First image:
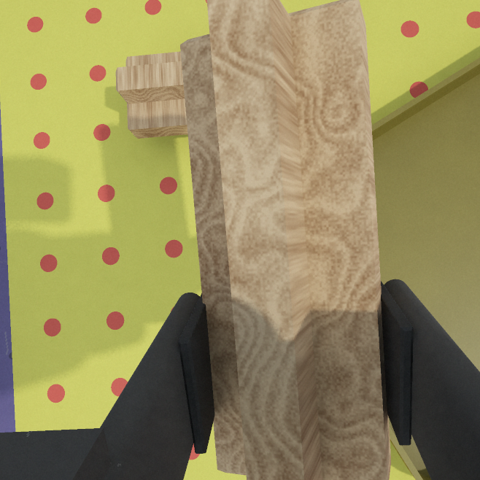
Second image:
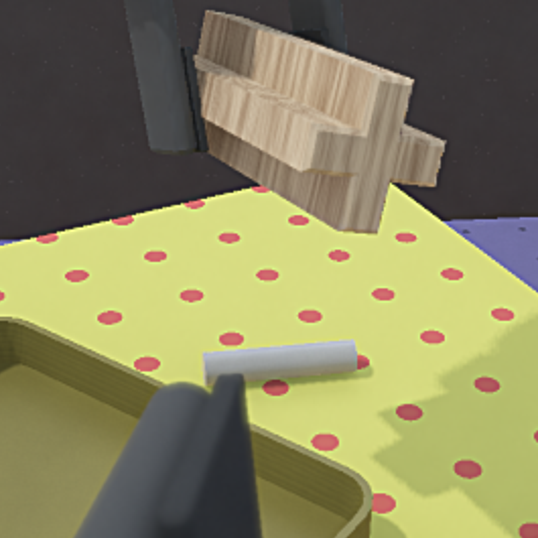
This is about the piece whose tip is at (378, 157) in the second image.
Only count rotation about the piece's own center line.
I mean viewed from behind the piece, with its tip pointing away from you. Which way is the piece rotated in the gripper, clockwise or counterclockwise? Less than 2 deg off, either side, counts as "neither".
counterclockwise
